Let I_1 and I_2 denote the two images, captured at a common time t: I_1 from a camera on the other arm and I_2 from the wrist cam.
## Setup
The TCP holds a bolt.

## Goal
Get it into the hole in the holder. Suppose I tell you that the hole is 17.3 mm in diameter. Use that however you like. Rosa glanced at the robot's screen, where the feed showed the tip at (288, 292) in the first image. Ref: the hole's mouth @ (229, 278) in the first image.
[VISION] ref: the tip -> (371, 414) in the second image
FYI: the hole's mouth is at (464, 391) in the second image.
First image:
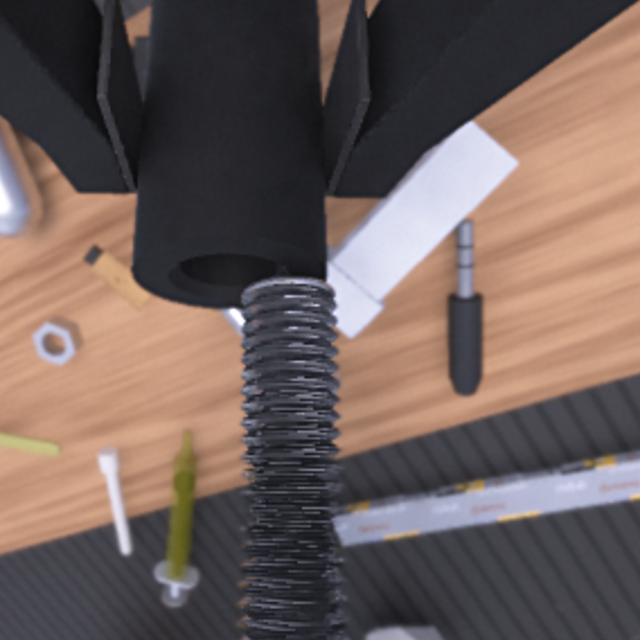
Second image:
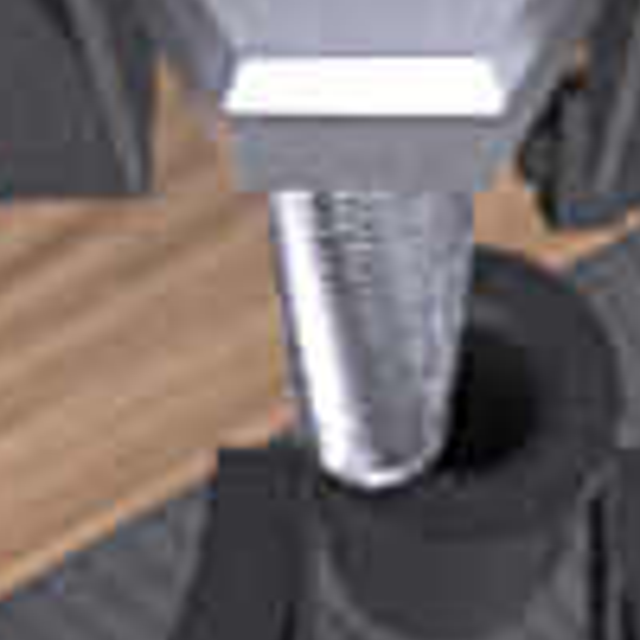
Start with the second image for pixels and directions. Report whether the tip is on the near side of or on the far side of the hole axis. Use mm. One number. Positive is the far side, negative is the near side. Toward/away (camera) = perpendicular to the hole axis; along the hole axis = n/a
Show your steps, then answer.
The second image: tip at (371, 414), hole at (464, 391)
The first image: tip at (288, 292), hole at (229, 278)
Let g be the gap along the axis, d the offset away from the second image's camera, and s the offset to the right in the second image
s ≈ -9.6 mm
In the second image it looks -3.7 mm out along the axis: 0.34 g + 0.94 d + 0.07 s = -3.7
In the first image it looks 2.0 mm out along the axis: 0.93 g + 0.37 d - 0.02 s = 2.0
Solving: g = 3.8 mm, d = -4.6 mm
So: -4.6

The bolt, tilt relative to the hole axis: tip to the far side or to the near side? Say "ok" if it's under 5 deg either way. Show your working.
Tip at (371, 414)
50 mm back along its center line: (369, 201)
If it were straight, that would be at (369, 201)
The difference has a component of 0.0 px to the far side
At about 12.29 px/mm, that's 0.0 / 12.29 = 0.0 mm
Its rear end leans asin(0.0 / 50) = 0° that way
So: ok
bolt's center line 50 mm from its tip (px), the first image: (292, 625)
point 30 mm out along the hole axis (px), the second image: (481, 279)
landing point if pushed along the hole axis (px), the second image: (371, 425)
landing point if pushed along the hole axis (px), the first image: (288, 271)
